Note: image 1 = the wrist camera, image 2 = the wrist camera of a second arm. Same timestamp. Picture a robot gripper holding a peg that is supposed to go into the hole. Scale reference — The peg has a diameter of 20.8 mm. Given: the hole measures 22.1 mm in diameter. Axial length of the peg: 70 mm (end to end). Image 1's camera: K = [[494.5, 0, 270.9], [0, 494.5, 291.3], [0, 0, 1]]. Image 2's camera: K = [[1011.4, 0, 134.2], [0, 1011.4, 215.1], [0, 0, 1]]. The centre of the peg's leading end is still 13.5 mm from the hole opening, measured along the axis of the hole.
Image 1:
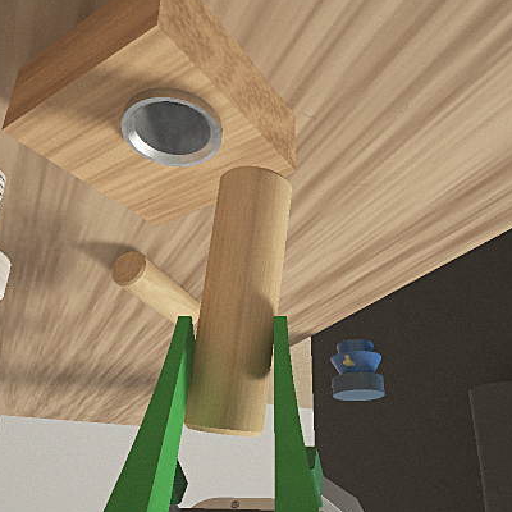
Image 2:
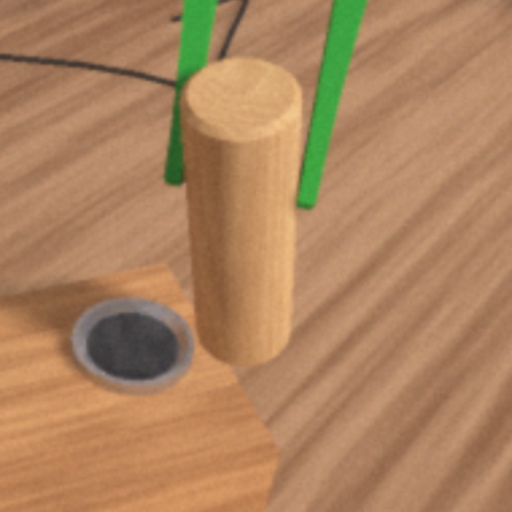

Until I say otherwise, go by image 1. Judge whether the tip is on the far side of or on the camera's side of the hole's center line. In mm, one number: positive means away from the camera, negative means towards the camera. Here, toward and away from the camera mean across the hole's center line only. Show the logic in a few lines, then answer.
Image 1: tip at (256, 180), hole at (172, 135)
Image 2: tip at (243, 329), hole at (133, 339)
Let g be the gap along the axis, d the offset away from image 1's camera, and s the offset to the right in image 1
s ≈ 24.9 mm
In image 1 it looks 8.6 mm out along the axis: 0.76 g + 0.65 d - 0.07 s = 8.6
In image 2 it looks 4.5 mm out along the axis: 0.7 g - 0.69 d - 0.19 s = 4.5
Solving: g = 13.4 mm, d = 0.2 mm
=> 0.2

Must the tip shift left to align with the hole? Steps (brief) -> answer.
Tip at (256, 180), hole at (172, 135)
Gap along the axis ≈ 13.5 mm
Pushed straight in, it lands at (257, 143)
Its miss has a component of 85.3 px right
Scale that way ≈ 3.42 px/mm
Offset = 85.3 / 3.42 = 24.9 mm
=> yes

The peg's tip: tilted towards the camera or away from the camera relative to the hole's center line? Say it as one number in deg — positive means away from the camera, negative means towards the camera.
-13

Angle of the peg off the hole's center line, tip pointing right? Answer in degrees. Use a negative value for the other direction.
5

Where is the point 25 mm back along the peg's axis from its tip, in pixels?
(245, 264)

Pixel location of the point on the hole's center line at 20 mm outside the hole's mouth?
(166, 192)

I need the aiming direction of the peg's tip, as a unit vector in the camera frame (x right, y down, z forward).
[0.12, -0.97, 0.22]

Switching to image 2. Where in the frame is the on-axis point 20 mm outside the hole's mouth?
(139, 276)

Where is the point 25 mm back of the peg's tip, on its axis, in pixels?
(242, 258)

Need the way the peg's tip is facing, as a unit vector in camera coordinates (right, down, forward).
[0.09, 0.66, 0.75]

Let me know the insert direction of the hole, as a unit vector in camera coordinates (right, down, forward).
[-0.07, 0.78, 0.62]

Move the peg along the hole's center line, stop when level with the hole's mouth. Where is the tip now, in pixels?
(235, 371)
